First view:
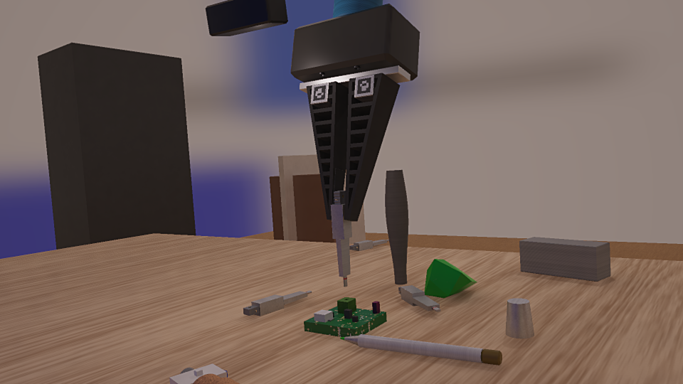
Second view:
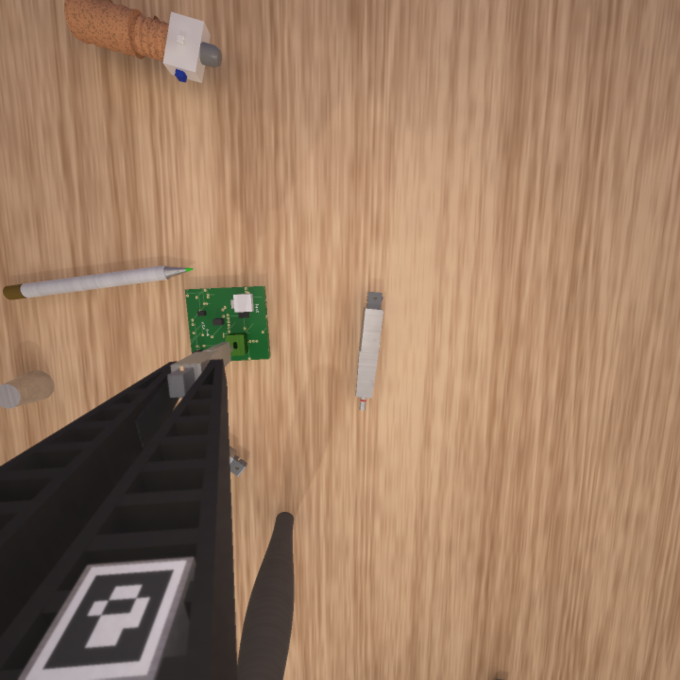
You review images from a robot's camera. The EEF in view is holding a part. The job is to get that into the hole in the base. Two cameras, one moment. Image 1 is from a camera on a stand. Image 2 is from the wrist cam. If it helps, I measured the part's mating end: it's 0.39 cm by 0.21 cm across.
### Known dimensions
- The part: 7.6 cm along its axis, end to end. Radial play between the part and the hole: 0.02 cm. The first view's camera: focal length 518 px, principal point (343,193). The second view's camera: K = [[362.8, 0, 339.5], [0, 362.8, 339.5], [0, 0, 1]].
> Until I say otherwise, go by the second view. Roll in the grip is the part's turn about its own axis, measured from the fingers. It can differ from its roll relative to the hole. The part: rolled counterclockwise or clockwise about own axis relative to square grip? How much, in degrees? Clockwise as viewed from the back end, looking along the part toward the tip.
Can't tell exactly from this view: probably between 24° clockwise and 12° counterclockwise. A closer look or another angle would help.

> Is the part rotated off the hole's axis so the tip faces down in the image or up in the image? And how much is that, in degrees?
0°

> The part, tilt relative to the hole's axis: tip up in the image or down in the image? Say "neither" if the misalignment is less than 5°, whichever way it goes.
neither

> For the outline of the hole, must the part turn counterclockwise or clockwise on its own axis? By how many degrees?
Unclear from this view: probably between 4° clockwise and 32° counterclockwise. I'd look again from closer, or from another side.

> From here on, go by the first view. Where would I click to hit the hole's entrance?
(346,299)

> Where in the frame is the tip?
(345,286)

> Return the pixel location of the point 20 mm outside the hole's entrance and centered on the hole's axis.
(344,274)

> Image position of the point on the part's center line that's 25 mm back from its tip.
(343,255)

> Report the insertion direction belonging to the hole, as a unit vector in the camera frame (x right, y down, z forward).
[0.06, 1.00, 0.06]

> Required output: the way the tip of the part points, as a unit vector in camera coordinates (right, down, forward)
[0.06, 1.00, 0.06]

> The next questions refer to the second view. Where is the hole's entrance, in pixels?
(235,345)

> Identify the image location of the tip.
(230,348)

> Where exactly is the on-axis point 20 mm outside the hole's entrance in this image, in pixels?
(226,351)

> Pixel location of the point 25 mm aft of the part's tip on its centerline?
(218,357)

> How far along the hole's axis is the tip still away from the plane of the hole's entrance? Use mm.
10.6 mm

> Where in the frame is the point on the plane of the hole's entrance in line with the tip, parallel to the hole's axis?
(235,345)

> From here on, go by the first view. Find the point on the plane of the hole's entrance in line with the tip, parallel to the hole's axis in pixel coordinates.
(346,299)
